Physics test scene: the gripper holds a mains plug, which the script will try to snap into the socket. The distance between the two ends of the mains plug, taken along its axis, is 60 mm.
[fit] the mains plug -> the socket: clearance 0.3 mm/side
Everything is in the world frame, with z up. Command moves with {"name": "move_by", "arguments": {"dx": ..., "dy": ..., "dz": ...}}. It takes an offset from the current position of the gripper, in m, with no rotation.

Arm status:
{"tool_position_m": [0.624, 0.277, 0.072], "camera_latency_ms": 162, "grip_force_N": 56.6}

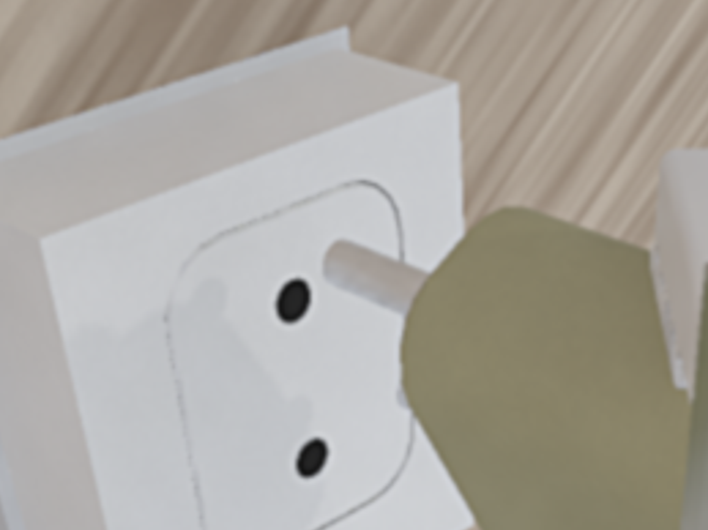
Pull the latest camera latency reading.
162 ms

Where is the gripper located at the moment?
[0.624, 0.277, 0.072]
